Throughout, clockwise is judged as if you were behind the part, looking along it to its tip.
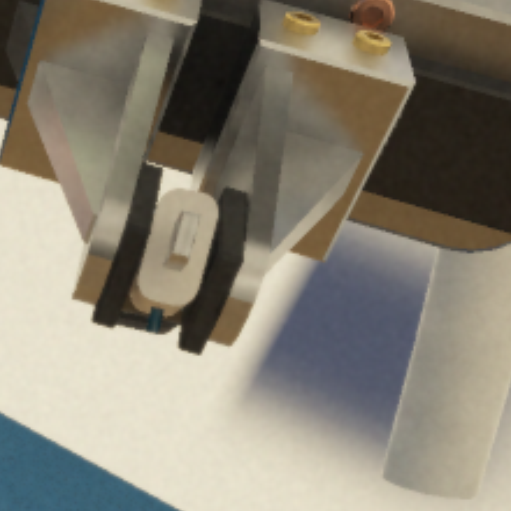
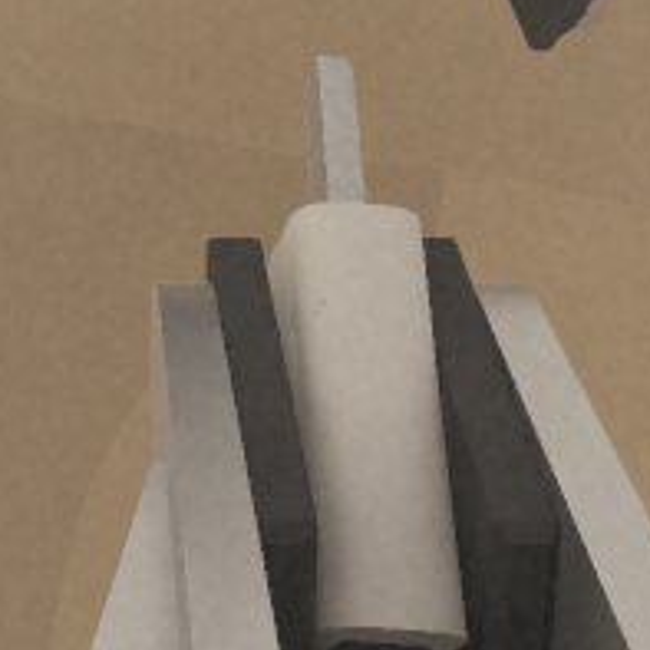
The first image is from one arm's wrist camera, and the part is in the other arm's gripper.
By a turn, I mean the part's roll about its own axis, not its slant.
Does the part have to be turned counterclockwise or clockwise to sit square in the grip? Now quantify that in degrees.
counterclockwise, 4 degrees
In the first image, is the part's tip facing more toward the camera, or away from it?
toward
